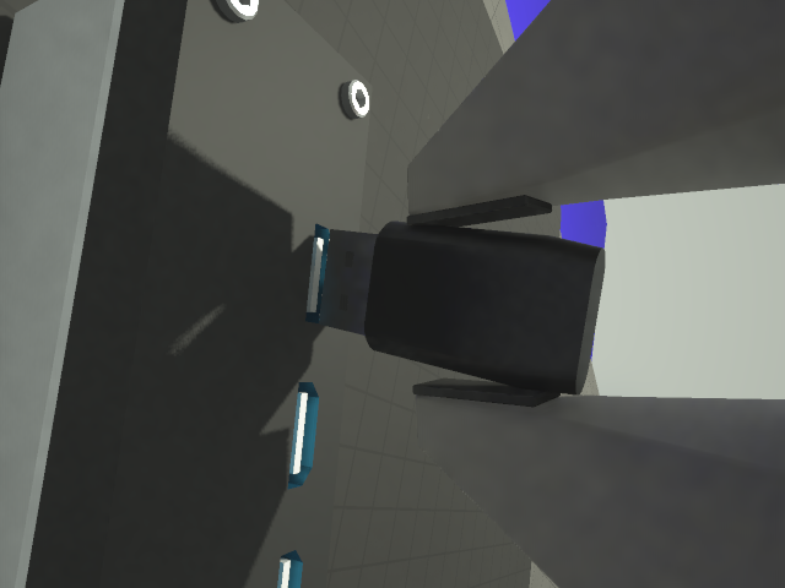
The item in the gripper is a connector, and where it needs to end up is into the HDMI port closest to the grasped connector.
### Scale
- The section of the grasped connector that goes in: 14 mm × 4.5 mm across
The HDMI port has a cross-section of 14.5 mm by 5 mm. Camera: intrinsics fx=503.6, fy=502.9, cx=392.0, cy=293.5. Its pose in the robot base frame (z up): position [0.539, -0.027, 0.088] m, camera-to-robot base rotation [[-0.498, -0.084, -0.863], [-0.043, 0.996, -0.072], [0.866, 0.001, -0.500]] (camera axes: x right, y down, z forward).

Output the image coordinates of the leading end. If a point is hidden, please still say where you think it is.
x=332, y=277
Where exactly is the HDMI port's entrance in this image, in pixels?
x=321, y=274
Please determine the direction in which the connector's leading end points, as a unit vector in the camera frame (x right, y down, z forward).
[-0.84, -0.15, 0.52]
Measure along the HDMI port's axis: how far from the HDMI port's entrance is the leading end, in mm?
1 mm
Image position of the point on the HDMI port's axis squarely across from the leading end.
x=327, y=274
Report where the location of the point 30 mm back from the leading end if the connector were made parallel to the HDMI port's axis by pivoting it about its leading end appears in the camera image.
x=535, y=273
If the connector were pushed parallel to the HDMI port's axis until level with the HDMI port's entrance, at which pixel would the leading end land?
x=326, y=277
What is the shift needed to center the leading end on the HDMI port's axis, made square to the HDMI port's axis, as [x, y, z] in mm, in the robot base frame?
[1.3, -0.2, 0.0]
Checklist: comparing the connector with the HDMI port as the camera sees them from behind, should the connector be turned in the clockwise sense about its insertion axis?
Yes
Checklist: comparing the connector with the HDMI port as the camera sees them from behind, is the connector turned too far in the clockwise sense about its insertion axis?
No
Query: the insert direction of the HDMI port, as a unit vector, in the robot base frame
[0.00, 0.00, -1.00]
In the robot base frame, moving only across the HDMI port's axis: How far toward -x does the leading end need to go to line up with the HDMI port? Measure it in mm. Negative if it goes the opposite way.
-1
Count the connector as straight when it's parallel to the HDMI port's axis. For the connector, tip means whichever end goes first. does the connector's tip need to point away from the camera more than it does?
no
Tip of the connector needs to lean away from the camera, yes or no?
No
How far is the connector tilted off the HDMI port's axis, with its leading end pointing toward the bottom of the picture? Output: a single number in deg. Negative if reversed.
-9
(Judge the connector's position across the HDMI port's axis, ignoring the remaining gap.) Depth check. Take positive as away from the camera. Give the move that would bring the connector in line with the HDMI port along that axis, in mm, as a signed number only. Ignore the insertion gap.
-1
